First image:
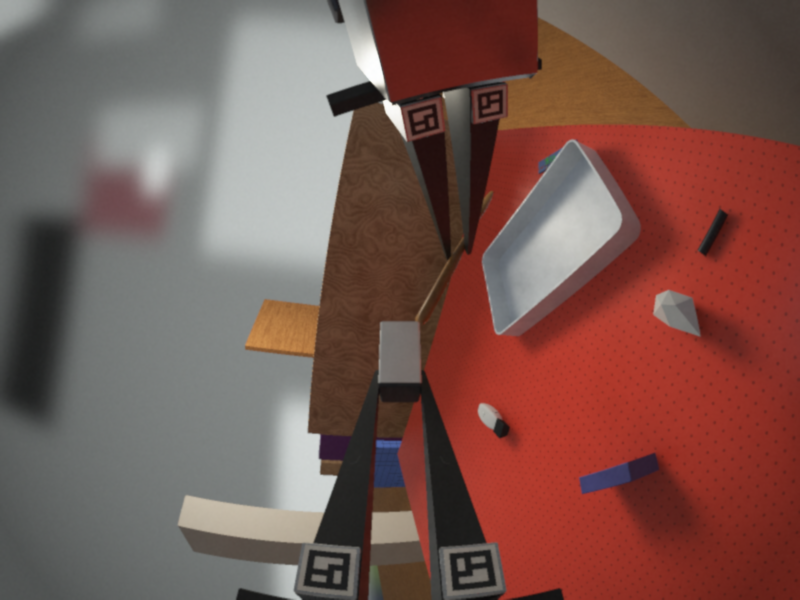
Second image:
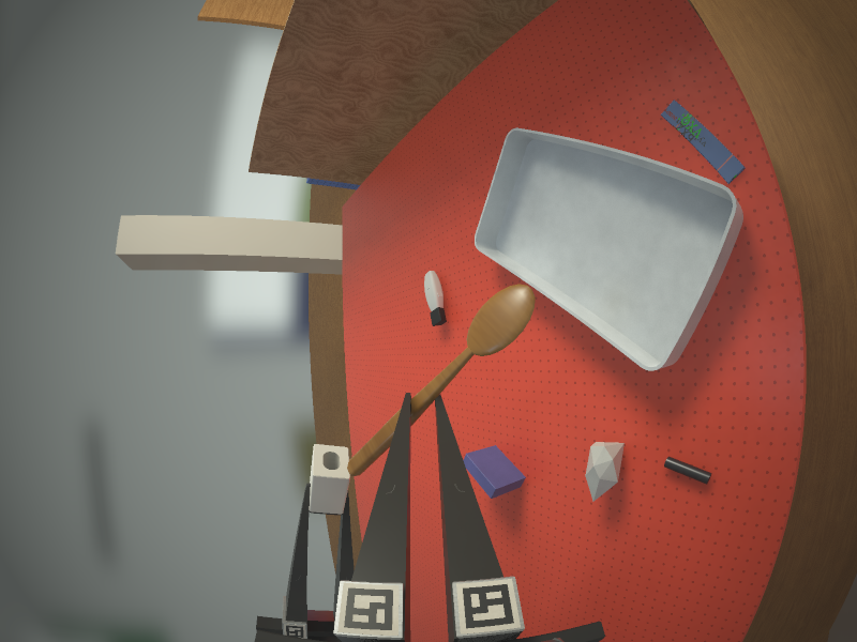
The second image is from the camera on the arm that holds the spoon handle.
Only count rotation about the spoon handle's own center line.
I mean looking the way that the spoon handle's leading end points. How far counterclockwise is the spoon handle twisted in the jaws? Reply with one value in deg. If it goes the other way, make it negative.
34
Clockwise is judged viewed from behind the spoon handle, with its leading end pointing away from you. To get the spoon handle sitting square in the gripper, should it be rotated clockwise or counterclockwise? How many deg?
clockwise, 34 degrees
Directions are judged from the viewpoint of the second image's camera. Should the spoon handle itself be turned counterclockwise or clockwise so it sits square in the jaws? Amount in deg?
clockwise, 34 degrees
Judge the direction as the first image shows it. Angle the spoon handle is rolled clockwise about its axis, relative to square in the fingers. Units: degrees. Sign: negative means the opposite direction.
34
